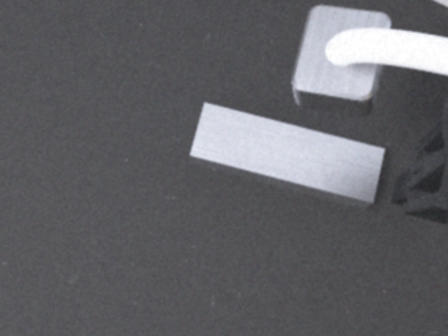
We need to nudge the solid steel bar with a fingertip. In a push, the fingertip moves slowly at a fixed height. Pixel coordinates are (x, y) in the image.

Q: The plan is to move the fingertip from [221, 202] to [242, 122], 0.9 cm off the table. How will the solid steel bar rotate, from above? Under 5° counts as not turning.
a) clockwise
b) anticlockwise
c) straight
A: a
